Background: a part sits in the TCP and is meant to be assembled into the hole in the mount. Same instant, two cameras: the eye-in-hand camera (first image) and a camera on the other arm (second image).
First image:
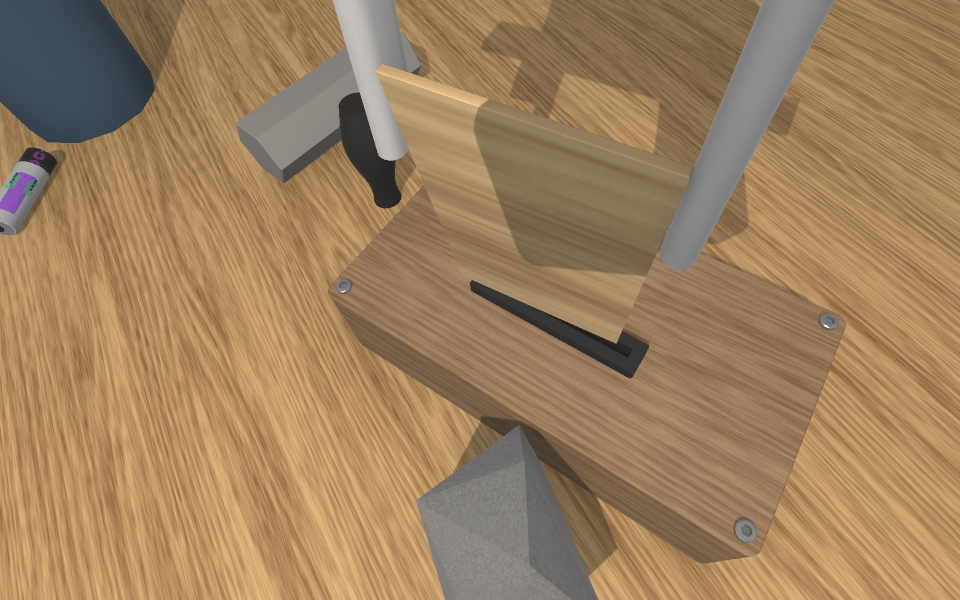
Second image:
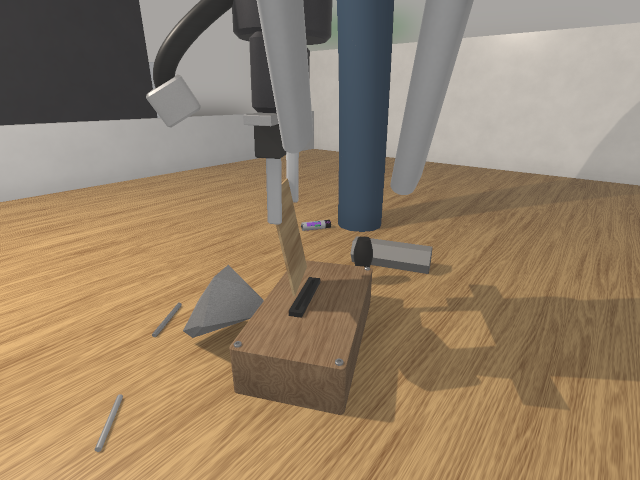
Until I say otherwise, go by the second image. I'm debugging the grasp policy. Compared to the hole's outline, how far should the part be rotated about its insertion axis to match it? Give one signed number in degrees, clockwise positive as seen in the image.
5.4°
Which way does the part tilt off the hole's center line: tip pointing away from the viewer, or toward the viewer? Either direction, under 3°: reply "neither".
neither
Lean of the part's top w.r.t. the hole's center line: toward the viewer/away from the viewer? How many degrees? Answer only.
away, 0.8°
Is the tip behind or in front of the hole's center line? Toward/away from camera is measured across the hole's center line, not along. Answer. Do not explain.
behind
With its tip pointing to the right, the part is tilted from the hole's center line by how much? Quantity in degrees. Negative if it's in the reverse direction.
10.4
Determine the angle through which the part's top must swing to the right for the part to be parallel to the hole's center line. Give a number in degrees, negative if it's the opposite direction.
10.4
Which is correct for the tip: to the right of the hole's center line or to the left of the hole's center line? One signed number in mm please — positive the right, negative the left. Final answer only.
-4.5
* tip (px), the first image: (537, 305)
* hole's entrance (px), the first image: (555, 313)
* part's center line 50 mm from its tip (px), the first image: (531, 232)
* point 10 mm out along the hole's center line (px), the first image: (557, 298)
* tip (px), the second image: (300, 280)
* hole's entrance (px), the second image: (305, 293)
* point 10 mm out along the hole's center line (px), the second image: (305, 283)
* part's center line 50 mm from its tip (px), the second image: (289, 229)
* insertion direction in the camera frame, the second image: [0.00, 0.93, 0.37]
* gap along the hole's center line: 10.5 mm
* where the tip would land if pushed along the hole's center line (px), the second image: (300, 290)
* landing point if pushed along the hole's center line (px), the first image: (536, 321)
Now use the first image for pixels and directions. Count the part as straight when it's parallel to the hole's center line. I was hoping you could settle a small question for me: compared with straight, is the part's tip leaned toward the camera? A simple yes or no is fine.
No
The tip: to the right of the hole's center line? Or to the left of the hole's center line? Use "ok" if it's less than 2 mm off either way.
left
